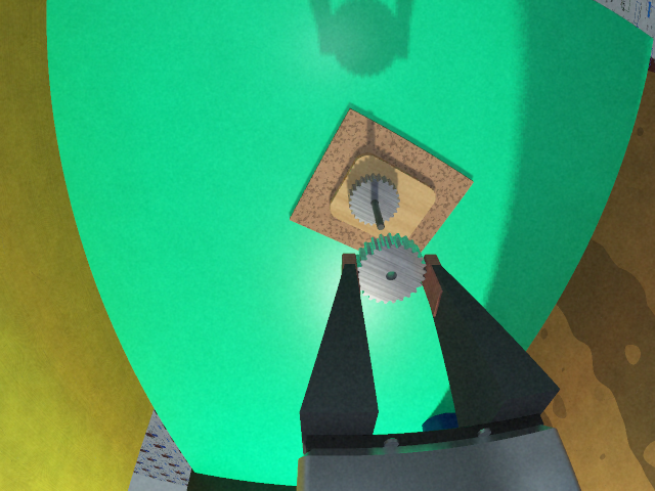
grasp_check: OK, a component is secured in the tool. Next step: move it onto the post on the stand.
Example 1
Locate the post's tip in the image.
[380, 227]

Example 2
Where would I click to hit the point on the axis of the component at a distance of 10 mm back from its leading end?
[390, 272]

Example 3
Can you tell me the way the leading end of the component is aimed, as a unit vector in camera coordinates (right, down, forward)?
[0.00, -0.51, 0.86]

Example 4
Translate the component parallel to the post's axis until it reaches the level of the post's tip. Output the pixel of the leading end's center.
[379, 228]

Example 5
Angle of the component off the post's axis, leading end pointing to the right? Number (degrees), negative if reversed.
-1

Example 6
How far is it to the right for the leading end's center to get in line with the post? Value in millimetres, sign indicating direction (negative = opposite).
1.1

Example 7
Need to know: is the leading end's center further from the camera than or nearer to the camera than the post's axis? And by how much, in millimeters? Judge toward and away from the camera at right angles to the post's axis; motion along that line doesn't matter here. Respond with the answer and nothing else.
further, 0.5 mm
